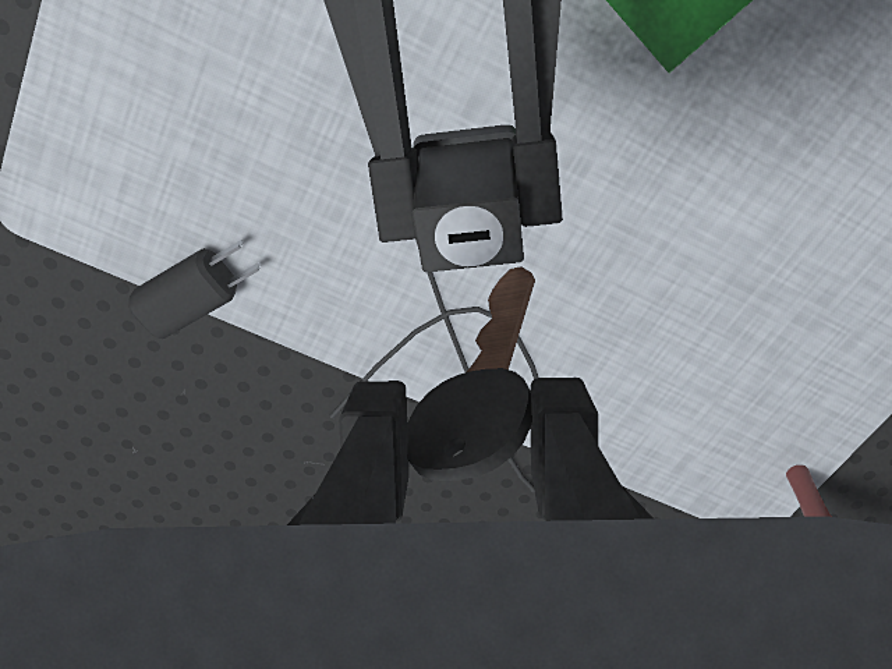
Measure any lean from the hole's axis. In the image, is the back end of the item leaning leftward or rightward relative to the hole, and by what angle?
Leftward, 15°
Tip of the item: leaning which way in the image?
Right
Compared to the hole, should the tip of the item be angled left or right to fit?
Left.
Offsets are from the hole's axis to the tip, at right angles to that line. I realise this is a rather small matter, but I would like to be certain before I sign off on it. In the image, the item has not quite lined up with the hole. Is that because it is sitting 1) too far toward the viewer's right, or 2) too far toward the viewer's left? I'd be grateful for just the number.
1
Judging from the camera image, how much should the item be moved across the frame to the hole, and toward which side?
9.8 mm toward the left
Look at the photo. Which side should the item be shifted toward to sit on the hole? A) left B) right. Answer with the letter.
A
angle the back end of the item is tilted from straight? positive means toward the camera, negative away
-8°
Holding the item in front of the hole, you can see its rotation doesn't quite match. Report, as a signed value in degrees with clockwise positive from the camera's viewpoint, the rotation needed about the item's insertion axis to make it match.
+17 degrees
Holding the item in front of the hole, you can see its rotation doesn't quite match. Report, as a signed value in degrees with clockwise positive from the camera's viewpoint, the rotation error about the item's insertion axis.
-17 degrees
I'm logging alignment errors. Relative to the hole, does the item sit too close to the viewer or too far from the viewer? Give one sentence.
It sits too far from the viewer.
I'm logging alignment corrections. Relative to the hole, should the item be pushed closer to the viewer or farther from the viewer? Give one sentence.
It should be pushed closer to the viewer.
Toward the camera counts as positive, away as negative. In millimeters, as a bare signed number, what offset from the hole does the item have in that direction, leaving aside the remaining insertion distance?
-3.8
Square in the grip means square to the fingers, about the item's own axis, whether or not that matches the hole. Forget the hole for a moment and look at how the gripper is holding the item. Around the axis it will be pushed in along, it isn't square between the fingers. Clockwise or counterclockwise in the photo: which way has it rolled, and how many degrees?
counterclockwise, 24 degrees
